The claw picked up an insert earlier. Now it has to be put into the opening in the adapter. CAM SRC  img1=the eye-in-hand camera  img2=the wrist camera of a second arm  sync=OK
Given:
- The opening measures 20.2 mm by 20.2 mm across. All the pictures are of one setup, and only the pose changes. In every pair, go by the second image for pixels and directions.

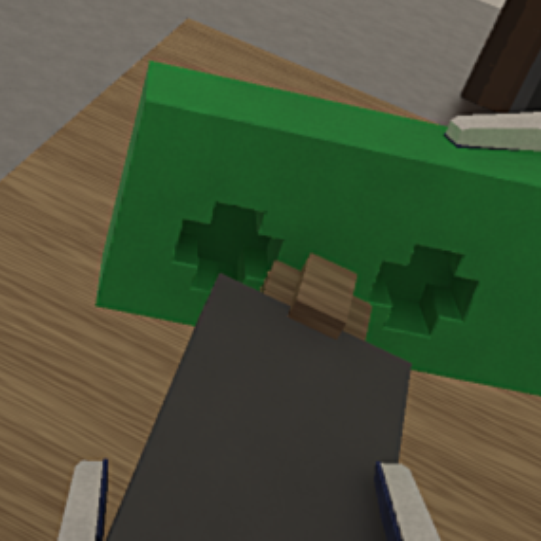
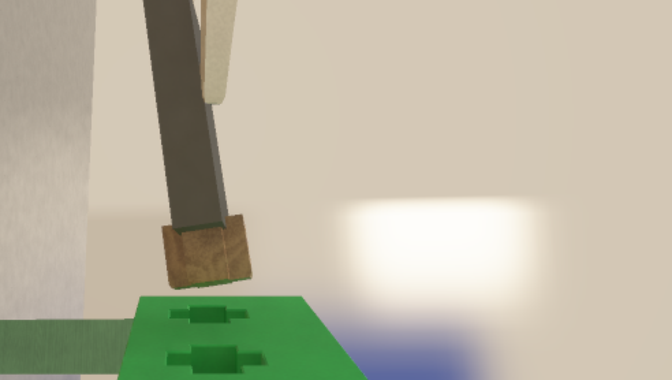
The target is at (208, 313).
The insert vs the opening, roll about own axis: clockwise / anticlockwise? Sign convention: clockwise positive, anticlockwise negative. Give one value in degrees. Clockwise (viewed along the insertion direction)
6.3
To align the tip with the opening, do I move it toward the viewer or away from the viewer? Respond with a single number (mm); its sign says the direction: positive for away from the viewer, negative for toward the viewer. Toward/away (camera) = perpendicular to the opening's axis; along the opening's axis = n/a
16
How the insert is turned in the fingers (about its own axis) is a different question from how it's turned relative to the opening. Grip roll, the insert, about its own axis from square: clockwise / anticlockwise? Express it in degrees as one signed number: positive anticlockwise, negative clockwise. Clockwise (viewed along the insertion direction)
-18.1
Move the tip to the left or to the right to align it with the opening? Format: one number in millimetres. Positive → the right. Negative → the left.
-1
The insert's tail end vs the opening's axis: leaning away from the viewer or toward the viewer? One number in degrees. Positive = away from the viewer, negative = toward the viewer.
14.3

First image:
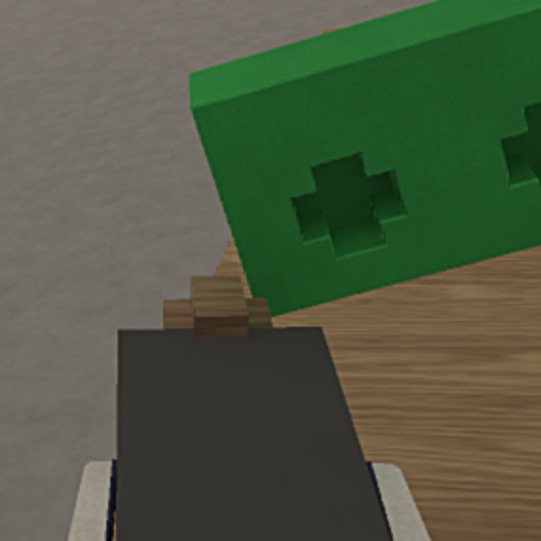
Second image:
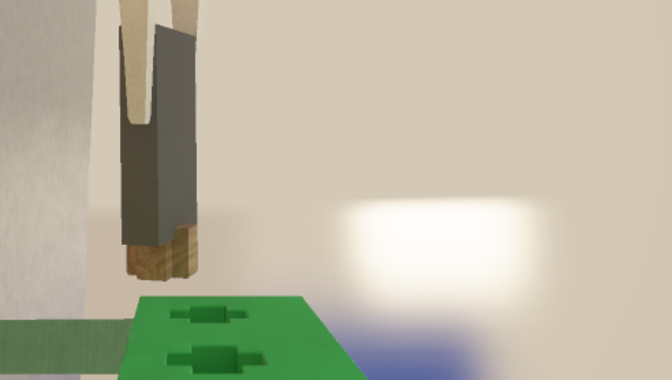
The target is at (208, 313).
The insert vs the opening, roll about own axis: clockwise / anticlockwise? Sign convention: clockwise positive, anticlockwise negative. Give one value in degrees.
18.0
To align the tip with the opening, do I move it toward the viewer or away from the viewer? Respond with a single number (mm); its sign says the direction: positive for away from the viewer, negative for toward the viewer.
-31
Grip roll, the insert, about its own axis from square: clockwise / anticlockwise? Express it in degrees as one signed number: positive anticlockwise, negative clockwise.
0.0
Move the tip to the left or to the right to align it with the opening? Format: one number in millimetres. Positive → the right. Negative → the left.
13
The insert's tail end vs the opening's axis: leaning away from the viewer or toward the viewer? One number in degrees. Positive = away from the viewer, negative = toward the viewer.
-2.6

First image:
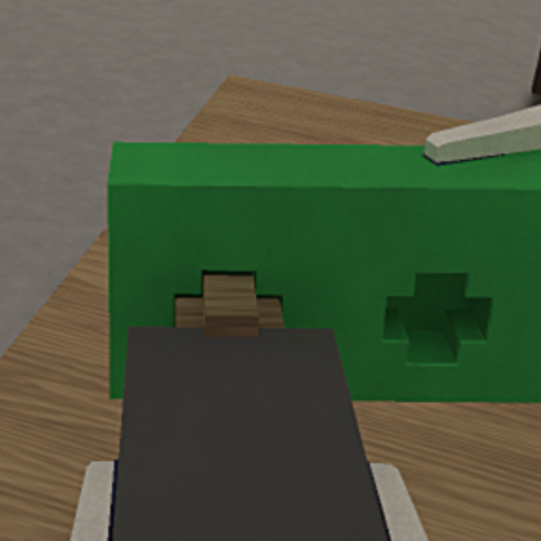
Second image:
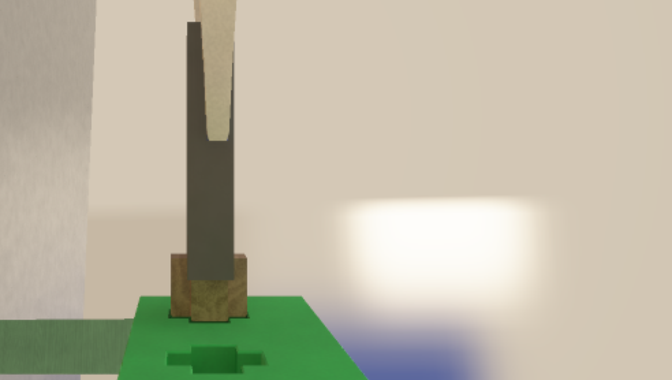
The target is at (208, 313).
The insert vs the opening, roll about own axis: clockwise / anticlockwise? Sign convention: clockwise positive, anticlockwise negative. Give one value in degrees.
0.0
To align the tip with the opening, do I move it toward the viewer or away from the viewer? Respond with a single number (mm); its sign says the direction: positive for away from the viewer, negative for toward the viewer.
0
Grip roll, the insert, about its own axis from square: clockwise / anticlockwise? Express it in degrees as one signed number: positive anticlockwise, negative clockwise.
0.0
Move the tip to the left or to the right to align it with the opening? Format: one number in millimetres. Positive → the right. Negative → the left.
0
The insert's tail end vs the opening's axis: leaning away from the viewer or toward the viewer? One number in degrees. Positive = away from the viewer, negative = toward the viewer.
0.0

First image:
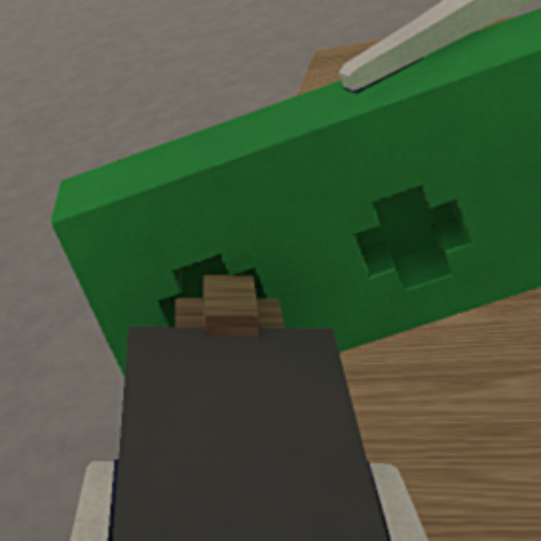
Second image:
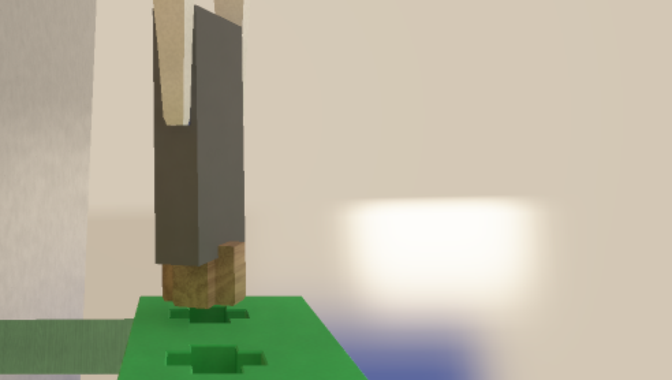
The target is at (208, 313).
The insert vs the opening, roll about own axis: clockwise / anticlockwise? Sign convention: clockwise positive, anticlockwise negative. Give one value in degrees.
22.0
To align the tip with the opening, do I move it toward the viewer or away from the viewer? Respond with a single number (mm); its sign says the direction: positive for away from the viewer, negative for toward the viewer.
2
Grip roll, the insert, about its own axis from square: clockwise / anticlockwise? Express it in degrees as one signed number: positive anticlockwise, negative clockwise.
0.0
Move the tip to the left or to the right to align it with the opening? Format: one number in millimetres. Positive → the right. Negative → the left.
1
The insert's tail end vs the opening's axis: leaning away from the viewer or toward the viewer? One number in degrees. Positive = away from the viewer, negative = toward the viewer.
0.0
